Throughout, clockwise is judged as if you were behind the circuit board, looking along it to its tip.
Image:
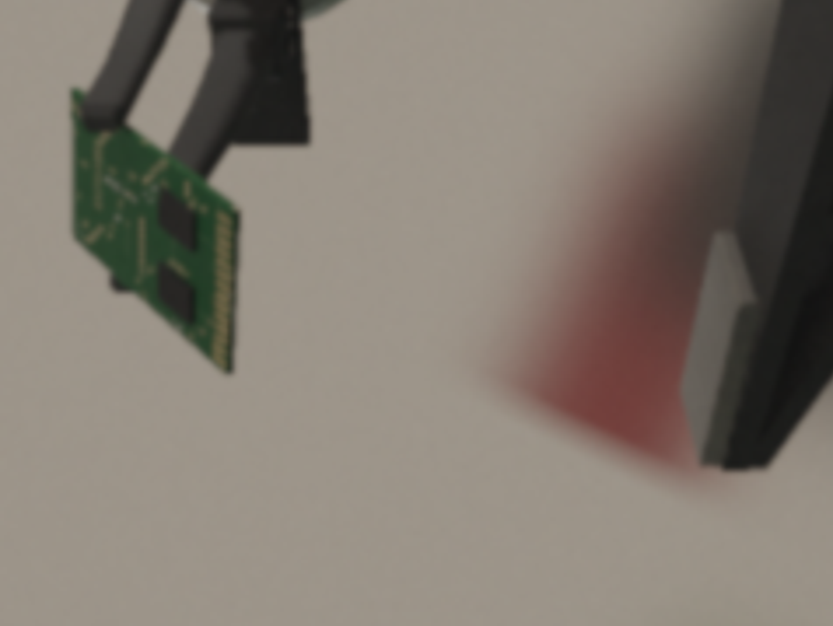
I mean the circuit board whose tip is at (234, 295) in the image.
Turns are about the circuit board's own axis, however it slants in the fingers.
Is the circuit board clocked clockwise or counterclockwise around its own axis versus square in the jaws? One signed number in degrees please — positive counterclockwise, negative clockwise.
+9

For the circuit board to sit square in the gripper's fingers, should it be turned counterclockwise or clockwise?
clockwise
